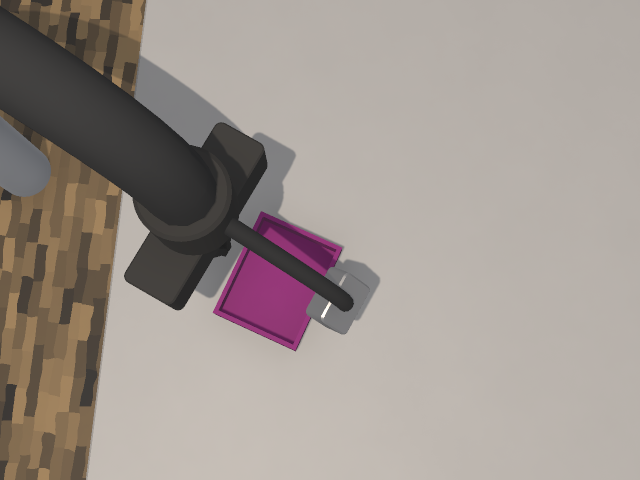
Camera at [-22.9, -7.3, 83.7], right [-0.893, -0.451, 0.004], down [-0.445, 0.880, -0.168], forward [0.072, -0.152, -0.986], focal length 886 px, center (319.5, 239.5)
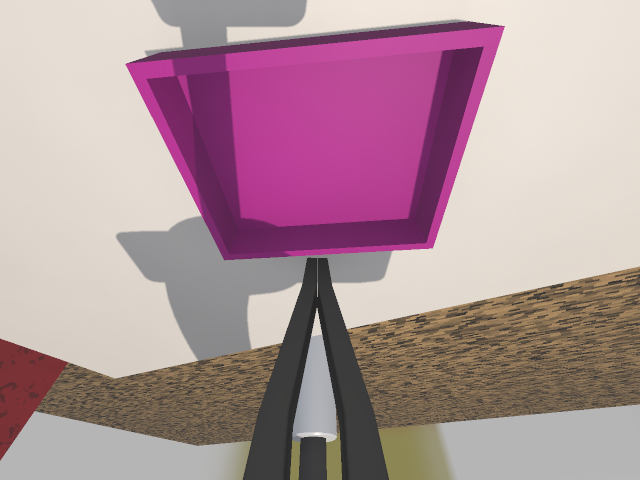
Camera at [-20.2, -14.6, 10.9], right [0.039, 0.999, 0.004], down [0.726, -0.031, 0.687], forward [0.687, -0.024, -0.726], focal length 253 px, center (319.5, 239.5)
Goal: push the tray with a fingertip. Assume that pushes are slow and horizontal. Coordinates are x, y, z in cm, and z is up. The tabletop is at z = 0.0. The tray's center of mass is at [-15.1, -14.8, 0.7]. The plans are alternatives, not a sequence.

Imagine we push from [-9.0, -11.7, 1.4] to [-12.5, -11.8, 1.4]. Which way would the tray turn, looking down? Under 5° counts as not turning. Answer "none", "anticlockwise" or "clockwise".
anticlockwise

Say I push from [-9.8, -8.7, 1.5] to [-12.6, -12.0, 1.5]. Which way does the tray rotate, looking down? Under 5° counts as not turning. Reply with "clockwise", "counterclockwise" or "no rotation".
counterclockwise

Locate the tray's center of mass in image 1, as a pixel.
[278, 281]

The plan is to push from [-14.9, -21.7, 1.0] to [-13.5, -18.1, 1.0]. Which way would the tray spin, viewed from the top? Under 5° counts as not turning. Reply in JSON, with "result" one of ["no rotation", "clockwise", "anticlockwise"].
{"result": "anticlockwise"}

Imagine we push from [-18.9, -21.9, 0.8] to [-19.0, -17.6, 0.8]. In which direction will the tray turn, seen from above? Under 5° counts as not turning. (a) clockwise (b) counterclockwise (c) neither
a

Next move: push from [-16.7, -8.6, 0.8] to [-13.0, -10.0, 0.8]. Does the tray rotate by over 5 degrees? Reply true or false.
true

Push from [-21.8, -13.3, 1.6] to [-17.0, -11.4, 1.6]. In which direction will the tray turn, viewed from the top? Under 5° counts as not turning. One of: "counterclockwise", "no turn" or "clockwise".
clockwise
